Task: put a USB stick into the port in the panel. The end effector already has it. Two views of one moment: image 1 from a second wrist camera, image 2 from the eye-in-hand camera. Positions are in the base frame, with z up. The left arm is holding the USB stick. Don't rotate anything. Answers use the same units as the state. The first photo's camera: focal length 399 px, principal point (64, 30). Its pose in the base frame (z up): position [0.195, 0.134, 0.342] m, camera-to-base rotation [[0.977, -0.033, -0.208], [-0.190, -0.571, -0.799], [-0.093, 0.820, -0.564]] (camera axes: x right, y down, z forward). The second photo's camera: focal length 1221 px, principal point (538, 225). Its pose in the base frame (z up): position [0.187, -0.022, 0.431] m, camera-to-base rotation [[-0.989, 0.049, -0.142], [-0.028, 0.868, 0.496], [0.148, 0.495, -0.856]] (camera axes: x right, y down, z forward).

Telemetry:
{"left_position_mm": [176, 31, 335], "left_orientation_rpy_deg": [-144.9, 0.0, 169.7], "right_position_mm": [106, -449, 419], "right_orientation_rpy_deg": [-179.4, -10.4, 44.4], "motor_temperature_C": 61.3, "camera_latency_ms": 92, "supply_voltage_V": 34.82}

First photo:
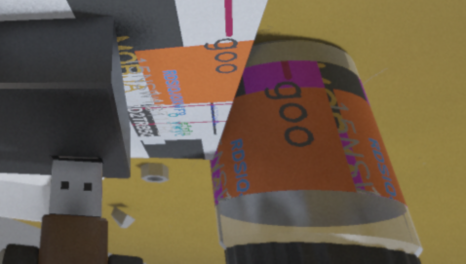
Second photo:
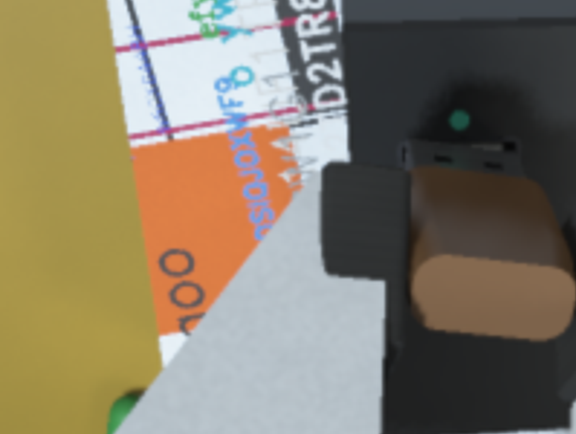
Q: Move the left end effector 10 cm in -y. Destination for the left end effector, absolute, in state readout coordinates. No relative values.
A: [176, -69, 335]

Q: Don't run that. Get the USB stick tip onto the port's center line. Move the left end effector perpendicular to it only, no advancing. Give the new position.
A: [176, 31, 335]
